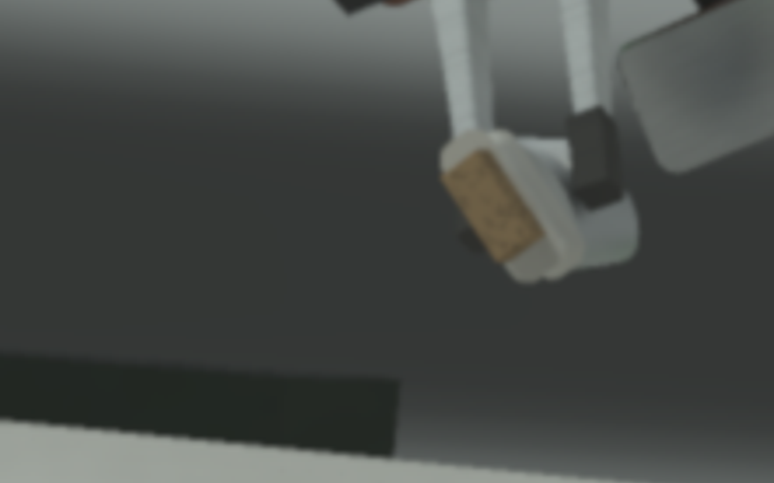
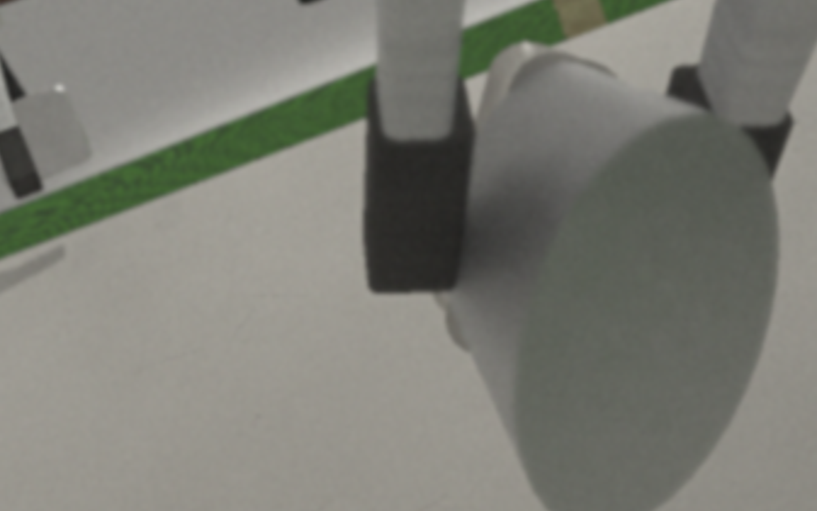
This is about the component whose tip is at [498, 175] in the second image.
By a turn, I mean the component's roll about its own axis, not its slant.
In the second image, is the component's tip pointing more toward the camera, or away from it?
away

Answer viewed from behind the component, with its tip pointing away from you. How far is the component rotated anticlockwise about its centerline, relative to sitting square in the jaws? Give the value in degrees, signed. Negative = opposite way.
-16
